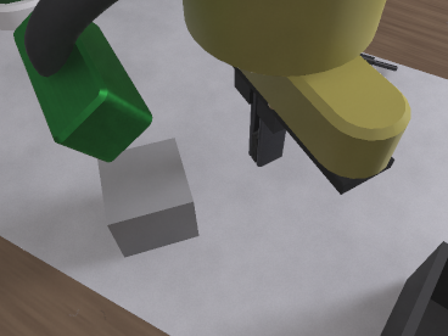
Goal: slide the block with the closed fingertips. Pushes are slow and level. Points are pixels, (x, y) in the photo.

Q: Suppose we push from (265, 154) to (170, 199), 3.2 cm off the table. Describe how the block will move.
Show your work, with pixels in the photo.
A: In the photo, it goes mostly left.
The center of mass is at (149, 197). Projected to the push's height, it's at (145, 184).
The push's line passes below the center of mass.
Pushing left, below the center of mass, turns it clockwise.
Answer: It slides, and turns clockwise by about 25° (seen from above).
